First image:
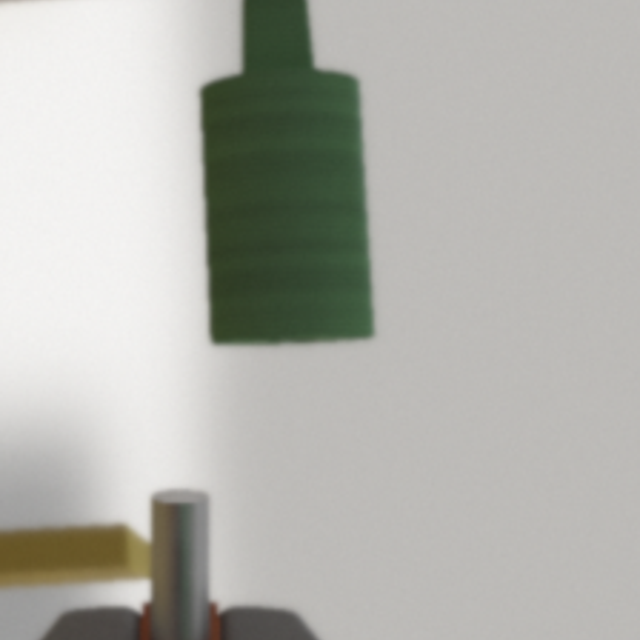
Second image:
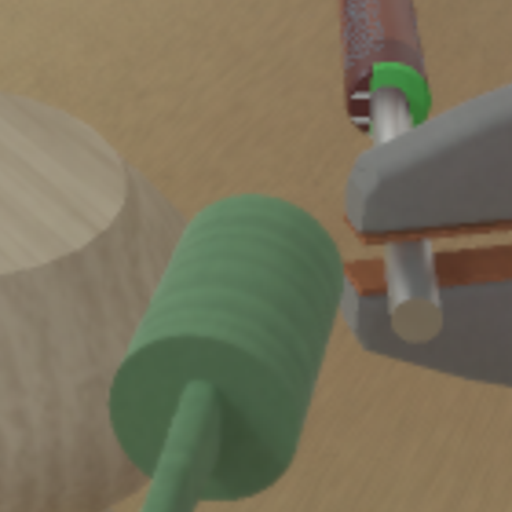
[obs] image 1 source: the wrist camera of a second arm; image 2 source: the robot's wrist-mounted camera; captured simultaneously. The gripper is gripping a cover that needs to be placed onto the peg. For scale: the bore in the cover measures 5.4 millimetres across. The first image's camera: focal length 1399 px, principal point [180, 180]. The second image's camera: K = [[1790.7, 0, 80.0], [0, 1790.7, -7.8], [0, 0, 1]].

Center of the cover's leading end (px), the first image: [292, 341]
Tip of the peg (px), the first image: [180, 495]
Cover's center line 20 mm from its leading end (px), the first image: [281, 135]
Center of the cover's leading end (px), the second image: [260, 268]
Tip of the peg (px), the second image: [416, 320]
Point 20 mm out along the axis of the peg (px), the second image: [431, 432]
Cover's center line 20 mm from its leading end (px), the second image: [215, 386]
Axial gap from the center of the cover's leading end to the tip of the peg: 11 mm
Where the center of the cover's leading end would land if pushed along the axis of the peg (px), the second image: [262, 216]
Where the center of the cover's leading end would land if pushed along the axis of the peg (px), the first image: [292, 455]

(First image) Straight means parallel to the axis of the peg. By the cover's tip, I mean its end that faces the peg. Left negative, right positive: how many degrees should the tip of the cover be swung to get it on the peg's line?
-2.7°

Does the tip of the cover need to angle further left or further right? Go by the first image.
Further left

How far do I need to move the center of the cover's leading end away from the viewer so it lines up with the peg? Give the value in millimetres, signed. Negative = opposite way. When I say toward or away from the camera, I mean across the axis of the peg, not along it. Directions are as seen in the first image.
-16

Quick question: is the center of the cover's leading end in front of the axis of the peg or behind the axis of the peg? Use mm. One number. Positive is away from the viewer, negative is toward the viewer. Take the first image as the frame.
16

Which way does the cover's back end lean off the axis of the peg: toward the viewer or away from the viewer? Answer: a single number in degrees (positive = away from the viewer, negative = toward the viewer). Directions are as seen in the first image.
9.8

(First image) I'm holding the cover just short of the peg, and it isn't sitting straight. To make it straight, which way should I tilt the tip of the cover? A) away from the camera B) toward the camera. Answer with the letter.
A

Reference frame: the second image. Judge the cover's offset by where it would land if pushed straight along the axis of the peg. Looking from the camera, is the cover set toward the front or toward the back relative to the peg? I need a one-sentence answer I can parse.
It is set toward the front.

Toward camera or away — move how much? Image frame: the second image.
12 mm away from the camera.
